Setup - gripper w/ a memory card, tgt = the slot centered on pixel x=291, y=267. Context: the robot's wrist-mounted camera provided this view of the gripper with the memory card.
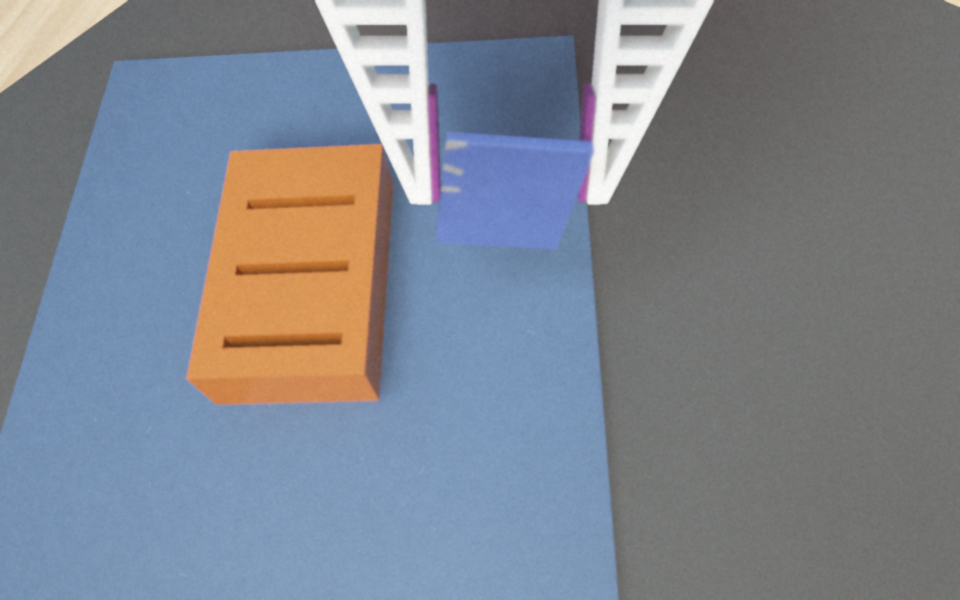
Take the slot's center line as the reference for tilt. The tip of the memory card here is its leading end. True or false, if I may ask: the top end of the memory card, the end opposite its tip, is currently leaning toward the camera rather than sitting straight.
True
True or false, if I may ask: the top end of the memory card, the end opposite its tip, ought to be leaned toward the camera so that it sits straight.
False
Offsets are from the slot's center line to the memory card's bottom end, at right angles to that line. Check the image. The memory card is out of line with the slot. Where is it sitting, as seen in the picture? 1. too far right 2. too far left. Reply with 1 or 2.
1
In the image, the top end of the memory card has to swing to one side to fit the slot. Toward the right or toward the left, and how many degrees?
Toward the left, 9°
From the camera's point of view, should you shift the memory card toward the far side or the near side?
The far side
